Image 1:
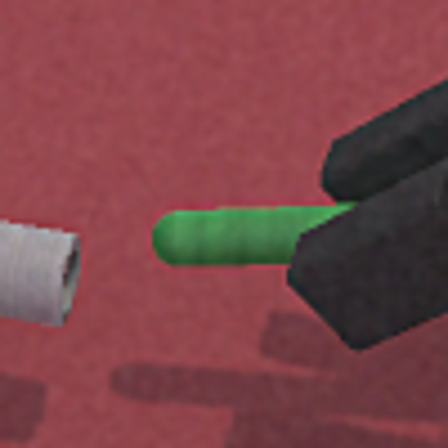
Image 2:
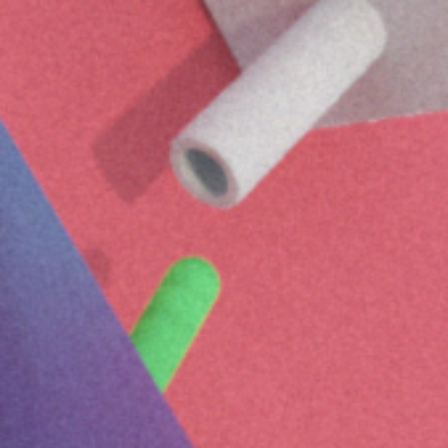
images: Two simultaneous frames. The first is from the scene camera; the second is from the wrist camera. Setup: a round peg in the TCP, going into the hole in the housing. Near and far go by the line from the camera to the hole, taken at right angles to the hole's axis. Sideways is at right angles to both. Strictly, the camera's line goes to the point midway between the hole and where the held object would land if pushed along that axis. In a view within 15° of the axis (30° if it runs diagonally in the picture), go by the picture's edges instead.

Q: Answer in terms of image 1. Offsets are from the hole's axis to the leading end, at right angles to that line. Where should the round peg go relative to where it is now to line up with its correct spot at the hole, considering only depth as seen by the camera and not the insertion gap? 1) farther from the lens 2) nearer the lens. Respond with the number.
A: 2
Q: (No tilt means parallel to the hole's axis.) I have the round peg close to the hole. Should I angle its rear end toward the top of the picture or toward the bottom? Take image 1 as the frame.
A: Bottom
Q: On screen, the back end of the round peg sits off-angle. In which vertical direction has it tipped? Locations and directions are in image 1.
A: Up
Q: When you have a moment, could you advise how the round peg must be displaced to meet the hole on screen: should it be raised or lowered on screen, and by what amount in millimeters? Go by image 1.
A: Lowered, 6.9 mm
